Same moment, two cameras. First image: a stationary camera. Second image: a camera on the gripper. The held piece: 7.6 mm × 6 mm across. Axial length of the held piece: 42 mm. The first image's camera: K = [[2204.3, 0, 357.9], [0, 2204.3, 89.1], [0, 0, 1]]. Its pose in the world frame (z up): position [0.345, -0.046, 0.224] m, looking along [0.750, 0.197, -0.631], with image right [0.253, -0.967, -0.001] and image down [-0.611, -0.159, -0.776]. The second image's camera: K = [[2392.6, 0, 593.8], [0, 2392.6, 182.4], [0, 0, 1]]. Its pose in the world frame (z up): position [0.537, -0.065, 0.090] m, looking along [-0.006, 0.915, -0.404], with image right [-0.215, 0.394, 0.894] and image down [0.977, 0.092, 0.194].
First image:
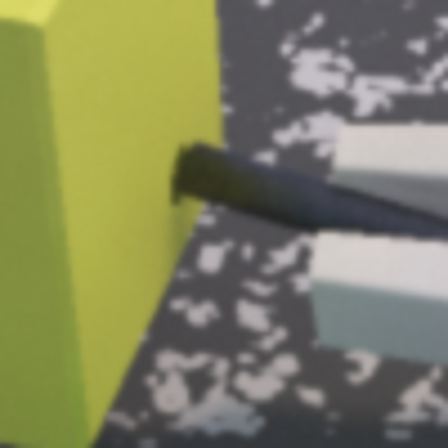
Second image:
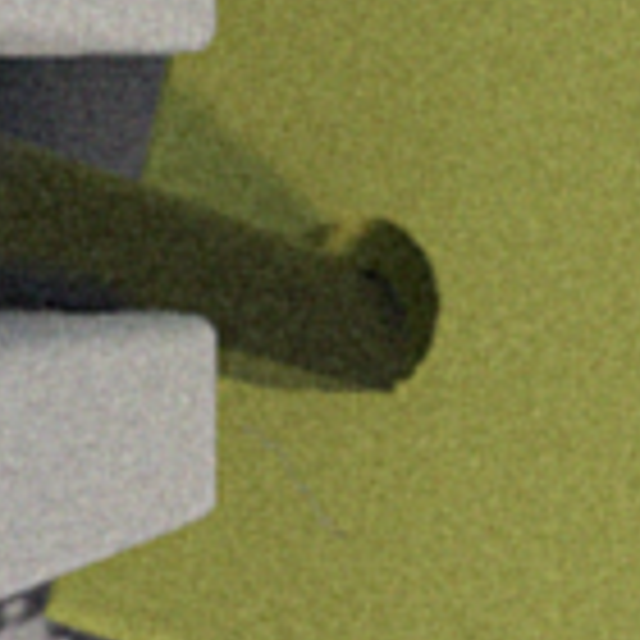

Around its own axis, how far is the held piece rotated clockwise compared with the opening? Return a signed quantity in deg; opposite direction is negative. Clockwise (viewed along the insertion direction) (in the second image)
-11
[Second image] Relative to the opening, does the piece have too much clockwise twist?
No.
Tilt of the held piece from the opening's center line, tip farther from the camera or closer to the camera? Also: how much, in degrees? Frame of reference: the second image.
closer, 3 degrees
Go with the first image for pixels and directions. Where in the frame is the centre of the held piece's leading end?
[190, 167]
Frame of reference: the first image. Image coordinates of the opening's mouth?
[180, 174]
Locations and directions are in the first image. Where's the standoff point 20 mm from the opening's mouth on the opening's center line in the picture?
[331, 200]
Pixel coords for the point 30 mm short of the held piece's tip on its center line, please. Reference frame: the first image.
[408, 235]
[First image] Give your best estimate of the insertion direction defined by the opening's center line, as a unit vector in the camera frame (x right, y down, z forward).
[-0.97, -0.16, 0.20]
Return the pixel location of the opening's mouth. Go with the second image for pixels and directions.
[354, 306]
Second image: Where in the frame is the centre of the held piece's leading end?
[335, 344]
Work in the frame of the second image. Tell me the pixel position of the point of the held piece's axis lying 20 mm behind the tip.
[57, 260]
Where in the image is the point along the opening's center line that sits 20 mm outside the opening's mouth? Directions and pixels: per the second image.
[93, 282]
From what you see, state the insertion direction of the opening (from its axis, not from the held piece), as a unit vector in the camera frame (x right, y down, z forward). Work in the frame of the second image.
[0.39, 0.09, 0.91]
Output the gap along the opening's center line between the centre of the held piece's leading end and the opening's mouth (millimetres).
0.6 mm
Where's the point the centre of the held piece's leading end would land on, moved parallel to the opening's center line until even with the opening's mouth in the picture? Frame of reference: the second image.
[343, 344]
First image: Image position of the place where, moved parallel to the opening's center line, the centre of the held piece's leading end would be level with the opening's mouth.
[185, 166]
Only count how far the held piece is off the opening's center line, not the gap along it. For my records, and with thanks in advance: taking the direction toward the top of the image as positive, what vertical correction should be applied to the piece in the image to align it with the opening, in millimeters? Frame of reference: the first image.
-1.1 mm
